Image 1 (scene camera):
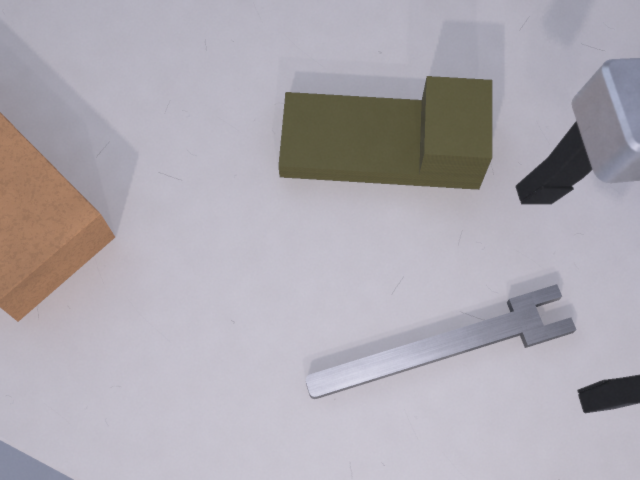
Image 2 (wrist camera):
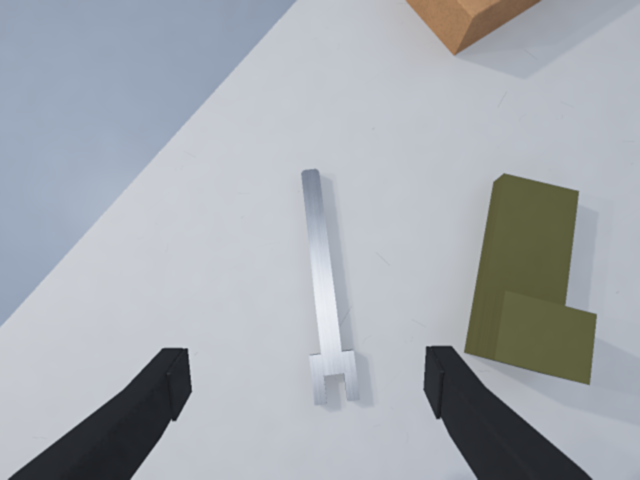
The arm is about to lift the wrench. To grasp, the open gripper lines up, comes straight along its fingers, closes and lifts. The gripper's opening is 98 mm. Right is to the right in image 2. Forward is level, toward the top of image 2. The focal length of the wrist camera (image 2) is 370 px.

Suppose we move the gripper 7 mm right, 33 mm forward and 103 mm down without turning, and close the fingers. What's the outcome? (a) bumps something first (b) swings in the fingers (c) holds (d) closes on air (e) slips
c
